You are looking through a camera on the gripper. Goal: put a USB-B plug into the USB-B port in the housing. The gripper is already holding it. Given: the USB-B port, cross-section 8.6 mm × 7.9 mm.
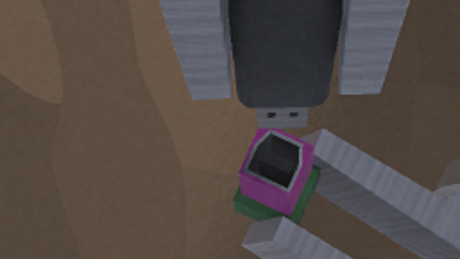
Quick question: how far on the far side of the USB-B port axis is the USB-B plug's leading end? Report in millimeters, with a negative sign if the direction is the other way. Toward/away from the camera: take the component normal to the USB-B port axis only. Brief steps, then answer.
Tip at (281,105), USB-B port at (276,159)
Gap along the axis ≈ 19.2 mm
Pushed straight in, it lands at (281,148)
Its miss has a component of 10.7 px away from the camera
Scale that way ≈ 5.44 px/mm
Offset = 10.7 / 5.44 = 2.0 mm
Final answer: 2.0
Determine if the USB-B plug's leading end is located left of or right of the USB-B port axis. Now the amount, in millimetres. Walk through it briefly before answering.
Tip at (281,105), USB-B port at (276,159)
Gap along the axis ≈ 19.2 mm
Pushed straight in, it lands at (281,148)
Its miss has a component of 5.5 px right
Scale that way ≈ 5.27 px/mm
Offset = 5.5 / 5.27 = 1.0 mm
Final answer: 1.0 mm right
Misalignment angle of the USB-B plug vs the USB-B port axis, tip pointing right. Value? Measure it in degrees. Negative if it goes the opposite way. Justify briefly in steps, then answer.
Tip at (281,105)
30 mm back along its center line: (284,5)
If it were straight, that would be at (282,4)
The difference has a component of 2.7 px right
At about 7.99 px/mm, that's 2.7 / 7.99 = 0.3 mm
Its tail end leans asin(0.3 / 30) = 1° that way, so its tip points left
Final answer: -1
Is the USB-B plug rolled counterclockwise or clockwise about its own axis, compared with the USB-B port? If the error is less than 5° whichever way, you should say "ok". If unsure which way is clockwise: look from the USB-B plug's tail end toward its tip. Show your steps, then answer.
Across its tip, its midline runs from (257,106) to (306,105)
Matched to the USB-B port, that would run from (259,95) to (303,116)
So it's rolled about 26° counterclockwise
Final answer: counterclockwise
